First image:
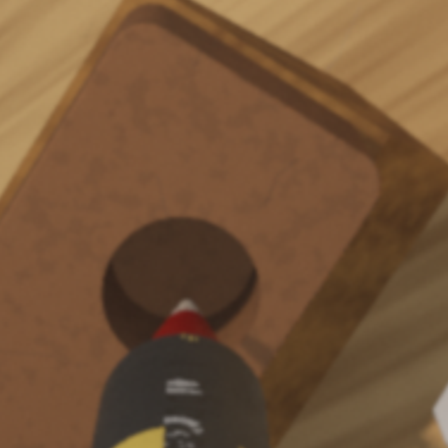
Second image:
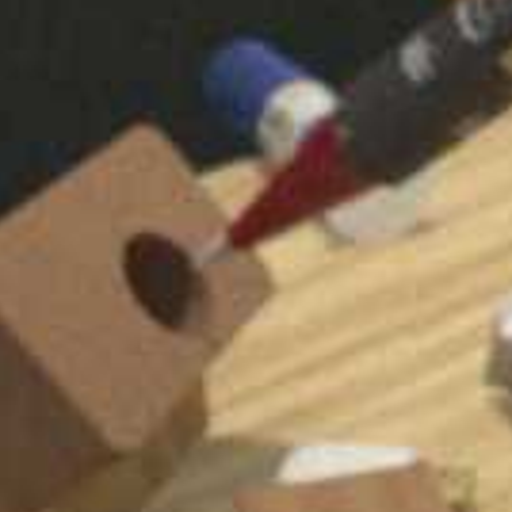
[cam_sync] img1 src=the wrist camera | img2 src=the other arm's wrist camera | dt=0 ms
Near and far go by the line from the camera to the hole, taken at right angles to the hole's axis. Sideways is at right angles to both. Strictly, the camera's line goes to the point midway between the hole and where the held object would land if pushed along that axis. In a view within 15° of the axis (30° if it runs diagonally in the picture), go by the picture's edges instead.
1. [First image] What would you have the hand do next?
It's lined up and straight, so slide it straight in.
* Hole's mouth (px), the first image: (181, 294)
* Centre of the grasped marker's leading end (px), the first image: (187, 306)
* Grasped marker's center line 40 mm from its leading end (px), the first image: (183, 402)
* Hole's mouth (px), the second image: (169, 284)
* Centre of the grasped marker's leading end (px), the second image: (196, 269)
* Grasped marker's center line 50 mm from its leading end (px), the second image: (395, 121)
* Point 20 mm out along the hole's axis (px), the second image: (242, 230)
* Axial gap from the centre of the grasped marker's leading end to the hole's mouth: 6.5 mm
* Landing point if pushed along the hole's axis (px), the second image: (173, 286)
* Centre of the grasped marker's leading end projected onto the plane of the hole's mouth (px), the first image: (187, 294)
